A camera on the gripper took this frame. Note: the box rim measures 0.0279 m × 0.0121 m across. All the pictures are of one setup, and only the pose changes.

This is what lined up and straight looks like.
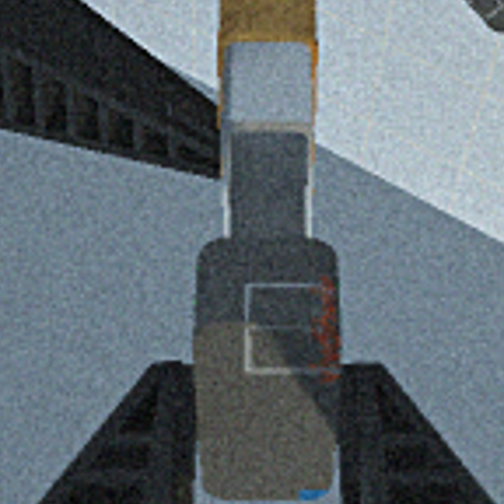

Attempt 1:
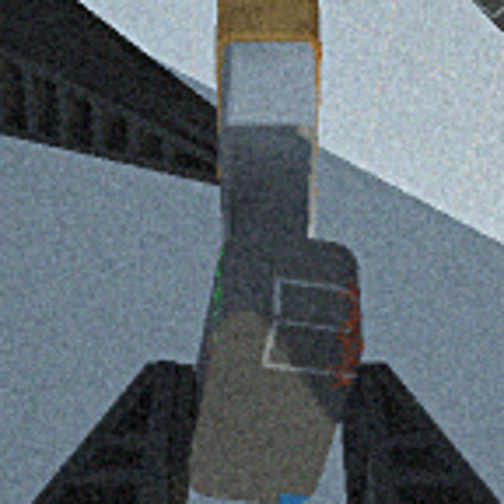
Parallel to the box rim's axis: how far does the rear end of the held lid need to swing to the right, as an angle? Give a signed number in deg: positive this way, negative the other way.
0
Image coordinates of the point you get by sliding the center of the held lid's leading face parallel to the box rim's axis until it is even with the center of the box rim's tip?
(269, 245)

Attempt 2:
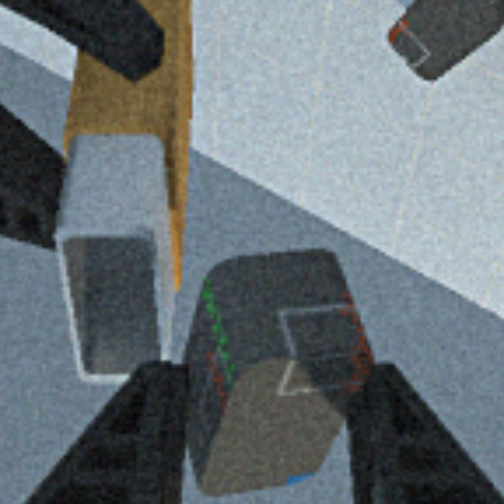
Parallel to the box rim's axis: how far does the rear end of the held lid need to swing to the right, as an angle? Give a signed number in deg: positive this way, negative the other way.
-17
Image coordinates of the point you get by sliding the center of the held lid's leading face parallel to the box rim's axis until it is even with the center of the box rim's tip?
(251, 297)

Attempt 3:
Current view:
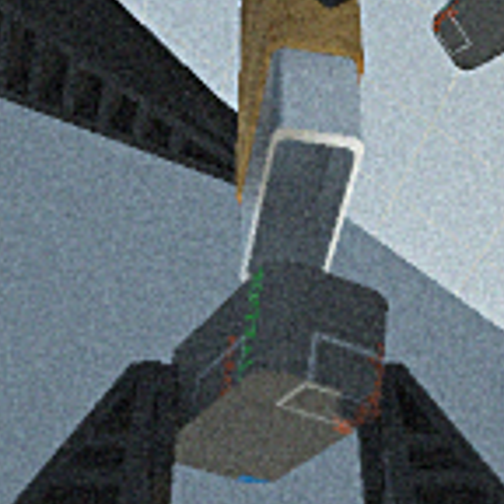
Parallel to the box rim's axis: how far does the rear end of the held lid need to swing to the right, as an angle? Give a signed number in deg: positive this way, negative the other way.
7
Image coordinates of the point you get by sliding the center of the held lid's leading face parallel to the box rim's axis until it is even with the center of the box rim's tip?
(274, 207)

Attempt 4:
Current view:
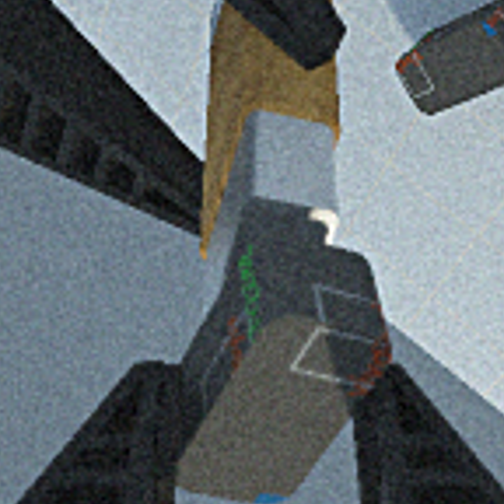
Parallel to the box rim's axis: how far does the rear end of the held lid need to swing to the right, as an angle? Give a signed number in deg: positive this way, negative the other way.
-7
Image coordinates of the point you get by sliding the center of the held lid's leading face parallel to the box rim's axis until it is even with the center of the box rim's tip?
(264, 269)

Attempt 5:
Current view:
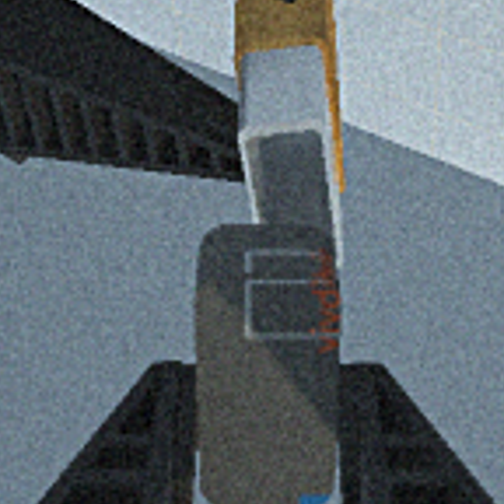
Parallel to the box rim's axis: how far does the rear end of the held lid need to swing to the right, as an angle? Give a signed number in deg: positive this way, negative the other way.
-1
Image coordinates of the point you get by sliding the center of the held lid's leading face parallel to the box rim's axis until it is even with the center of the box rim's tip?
(267, 185)

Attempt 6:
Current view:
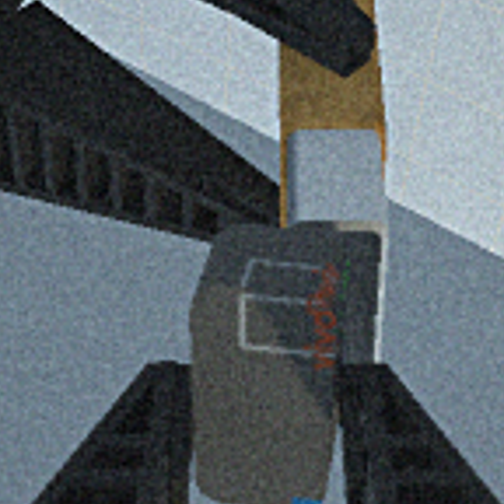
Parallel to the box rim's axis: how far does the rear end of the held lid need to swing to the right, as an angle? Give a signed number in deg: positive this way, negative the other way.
8
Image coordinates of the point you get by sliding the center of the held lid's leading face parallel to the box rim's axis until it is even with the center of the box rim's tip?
(278, 308)

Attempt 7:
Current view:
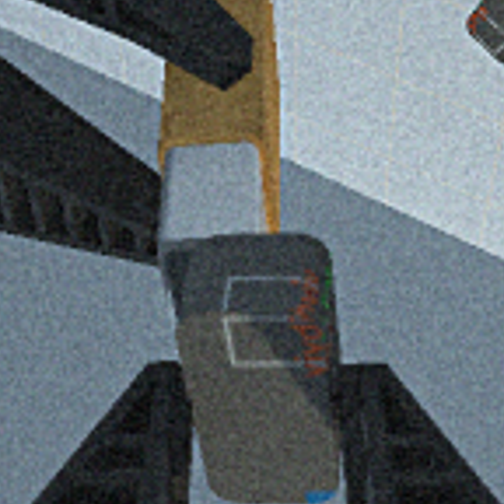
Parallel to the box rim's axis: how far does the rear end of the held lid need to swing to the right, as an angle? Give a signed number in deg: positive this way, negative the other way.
6
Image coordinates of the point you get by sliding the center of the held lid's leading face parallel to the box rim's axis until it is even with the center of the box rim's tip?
(273, 319)
